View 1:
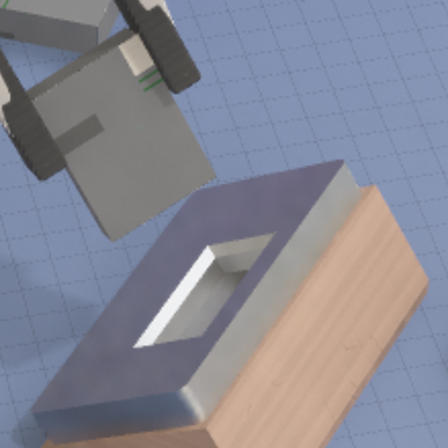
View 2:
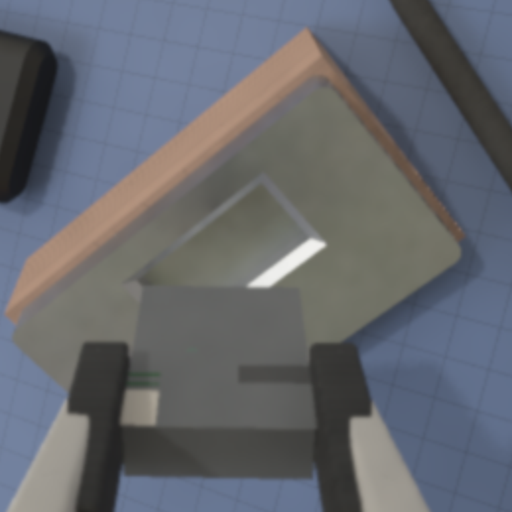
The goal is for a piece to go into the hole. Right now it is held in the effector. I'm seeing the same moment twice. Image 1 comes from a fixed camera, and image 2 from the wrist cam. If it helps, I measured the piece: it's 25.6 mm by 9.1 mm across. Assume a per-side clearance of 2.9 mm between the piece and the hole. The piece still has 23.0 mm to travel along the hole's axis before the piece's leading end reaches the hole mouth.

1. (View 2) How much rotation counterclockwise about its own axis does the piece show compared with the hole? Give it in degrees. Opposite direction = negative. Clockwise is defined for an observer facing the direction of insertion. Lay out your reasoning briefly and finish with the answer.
Across its leading end, its midline runs from (144, 308) to (298, 309)
Matched to the hole, that would run from (163, 348) to (281, 266)
So it's rolled about 40° clockwise
=> -40
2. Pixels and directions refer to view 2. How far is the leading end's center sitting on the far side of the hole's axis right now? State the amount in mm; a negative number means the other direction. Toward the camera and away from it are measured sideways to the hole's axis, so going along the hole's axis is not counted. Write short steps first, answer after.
View 2: leading end at (220, 309), hole at (222, 264)
View 1: leading end at (159, 205), hole at (204, 289)
Let g be the gap along the axis, d the offset away from view 2's camera, and s the offset to the right in view 2
s ≈ -0.6 mm
In view 2 it looks 7.4 mm out along the axis: 0.44 g + 0.9 d = 7.4
In view 1 it looks 19.8 mm out along the axis: 0.91 g + 0.4 d - 0.06 s = 19.8
Solving: g = 23.1 mm, d = -3.1 mm
=> -3.1
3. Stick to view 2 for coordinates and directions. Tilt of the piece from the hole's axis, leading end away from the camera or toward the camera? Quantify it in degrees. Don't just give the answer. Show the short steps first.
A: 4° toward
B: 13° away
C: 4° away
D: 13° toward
Leading end at (220, 309)
30 mm back along its center line: (218, 429)
If it were straight, that would be at (225, 416)
The difference has a component of 13.3 px away from the camera
At about 6.01 px/mm, that's 13.3 / 6.01 = 2.2 mm
Its rear end leans asin(2.2 / 30) = 4° that way, so its leading end points toward the camera
=> A
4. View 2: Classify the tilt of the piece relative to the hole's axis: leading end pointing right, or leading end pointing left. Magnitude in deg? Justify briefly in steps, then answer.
Leading end at (220, 309)
30 mm back along its center line: (218, 429)
If it were straight, that would be at (225, 416)
The difference has a component of 7.1 px left
At about 7.33 px/mm, that's 7.1 / 7.33 = 1.0 mm
Its rear end leans asin(1.0 / 30) = 2° that way, so its leading end points right
=> Right, 2°
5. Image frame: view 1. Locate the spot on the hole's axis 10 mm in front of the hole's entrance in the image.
(182, 252)
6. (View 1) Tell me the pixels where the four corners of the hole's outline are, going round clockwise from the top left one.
(210, 250), (264, 239), (198, 331), (144, 340)
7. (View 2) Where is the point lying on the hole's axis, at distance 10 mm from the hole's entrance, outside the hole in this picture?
(223, 288)
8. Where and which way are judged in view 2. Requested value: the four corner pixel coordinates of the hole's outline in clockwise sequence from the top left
(135, 285), (262, 186), (311, 243), (186, 336)
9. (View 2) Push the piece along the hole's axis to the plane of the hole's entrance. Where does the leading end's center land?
(218, 250)
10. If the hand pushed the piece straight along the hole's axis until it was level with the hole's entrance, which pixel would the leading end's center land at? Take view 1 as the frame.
(211, 292)
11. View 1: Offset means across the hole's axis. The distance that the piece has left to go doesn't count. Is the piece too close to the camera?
Yes.
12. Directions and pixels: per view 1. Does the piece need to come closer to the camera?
No.
